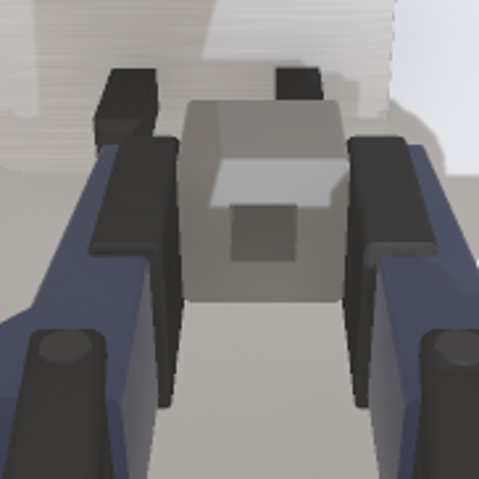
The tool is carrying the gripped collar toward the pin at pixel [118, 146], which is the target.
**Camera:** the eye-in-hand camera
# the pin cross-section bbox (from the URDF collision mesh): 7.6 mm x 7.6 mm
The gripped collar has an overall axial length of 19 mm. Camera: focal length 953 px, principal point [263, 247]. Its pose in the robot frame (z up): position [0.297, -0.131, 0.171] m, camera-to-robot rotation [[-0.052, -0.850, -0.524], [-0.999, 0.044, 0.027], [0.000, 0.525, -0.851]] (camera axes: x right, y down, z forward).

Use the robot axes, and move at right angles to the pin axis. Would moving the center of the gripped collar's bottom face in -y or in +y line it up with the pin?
+y
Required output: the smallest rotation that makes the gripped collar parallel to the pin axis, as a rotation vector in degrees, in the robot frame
[0, 0, 0]
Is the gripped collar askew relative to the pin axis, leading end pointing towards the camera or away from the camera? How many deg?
0°
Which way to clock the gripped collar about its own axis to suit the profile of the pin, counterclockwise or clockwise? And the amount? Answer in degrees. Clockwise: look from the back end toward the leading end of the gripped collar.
0°
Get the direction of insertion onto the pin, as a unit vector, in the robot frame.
[0.00, 0.00, -1.00]
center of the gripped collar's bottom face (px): [263, 168]
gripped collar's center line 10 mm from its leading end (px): [263, 201]
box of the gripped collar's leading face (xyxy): [186, 99, 340, 231]
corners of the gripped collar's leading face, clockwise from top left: [186, 99], [340, 99], [334, 231], [192, 231]
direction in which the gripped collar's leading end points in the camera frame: [0.00, -0.52, 0.85]
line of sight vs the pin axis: 27°
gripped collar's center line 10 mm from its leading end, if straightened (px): [263, 201]
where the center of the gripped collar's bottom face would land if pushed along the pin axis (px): [263, 149]
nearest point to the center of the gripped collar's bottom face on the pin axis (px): [112, 165]
